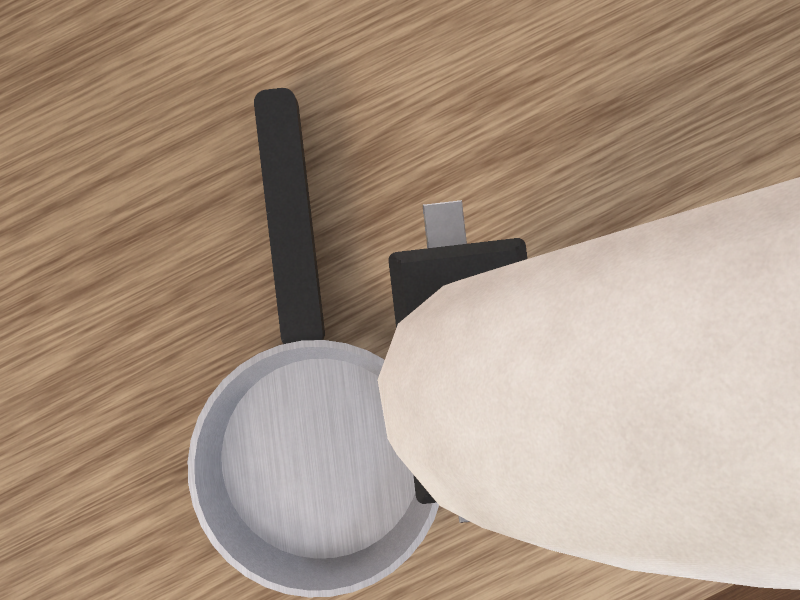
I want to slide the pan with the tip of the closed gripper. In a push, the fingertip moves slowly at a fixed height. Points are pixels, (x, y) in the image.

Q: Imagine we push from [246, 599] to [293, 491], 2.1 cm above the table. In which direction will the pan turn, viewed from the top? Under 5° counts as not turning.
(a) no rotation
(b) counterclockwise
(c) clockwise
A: a
